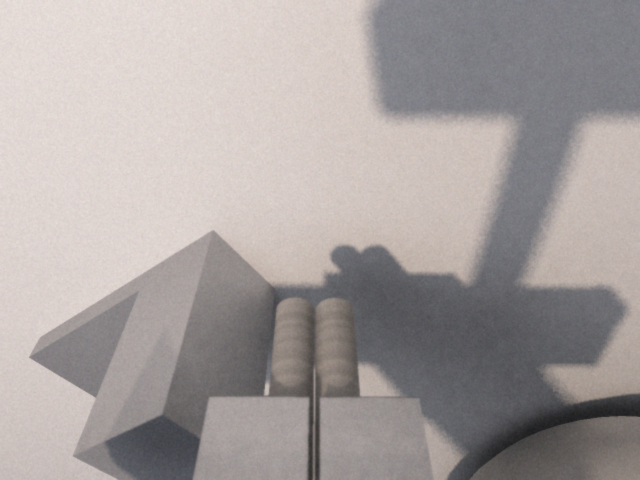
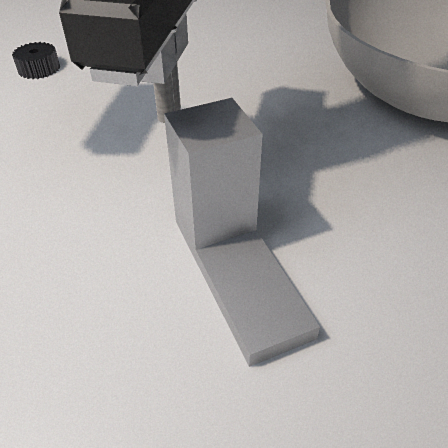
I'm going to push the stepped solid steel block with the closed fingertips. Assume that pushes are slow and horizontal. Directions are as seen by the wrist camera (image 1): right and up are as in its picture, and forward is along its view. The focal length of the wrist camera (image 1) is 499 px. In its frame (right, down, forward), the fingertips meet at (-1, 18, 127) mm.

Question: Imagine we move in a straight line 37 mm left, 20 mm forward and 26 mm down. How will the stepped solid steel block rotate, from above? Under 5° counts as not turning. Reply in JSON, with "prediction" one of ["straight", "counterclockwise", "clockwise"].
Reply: {"prediction": "straight"}

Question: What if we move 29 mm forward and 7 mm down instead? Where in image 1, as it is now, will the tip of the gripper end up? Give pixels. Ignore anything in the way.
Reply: (316, 319)
